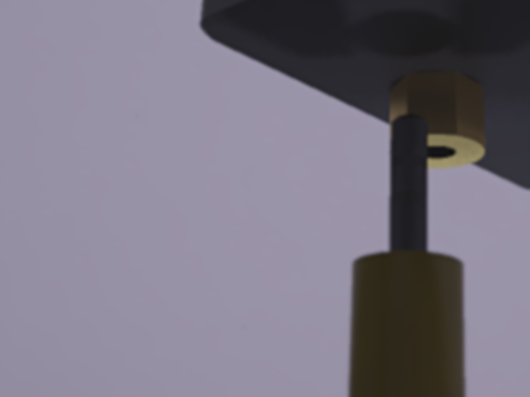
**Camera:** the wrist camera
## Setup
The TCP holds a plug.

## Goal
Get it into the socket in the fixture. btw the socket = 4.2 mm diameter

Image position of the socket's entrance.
[436, 151]
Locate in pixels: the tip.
[409, 118]
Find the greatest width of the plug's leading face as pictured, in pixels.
26
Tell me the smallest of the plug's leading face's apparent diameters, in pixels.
10
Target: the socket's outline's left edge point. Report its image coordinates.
[417, 151]
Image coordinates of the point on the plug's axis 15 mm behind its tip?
[407, 276]
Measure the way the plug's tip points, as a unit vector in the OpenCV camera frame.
[0.01, -0.91, 0.42]
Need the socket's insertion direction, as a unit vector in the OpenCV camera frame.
[0.01, -0.91, 0.42]
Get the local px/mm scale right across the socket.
9.4
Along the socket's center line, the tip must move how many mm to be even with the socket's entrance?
1.7 mm
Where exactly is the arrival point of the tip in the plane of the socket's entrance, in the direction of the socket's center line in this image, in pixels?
[409, 102]
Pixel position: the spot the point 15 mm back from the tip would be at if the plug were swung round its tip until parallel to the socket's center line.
[408, 276]
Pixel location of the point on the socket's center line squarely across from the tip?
[437, 167]
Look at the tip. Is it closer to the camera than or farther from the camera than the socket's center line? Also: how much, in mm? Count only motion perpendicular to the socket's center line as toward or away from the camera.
13.4 mm closer
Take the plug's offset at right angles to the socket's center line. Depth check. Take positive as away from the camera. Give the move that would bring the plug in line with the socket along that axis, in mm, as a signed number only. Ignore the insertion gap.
+13.4
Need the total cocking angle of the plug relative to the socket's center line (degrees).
0
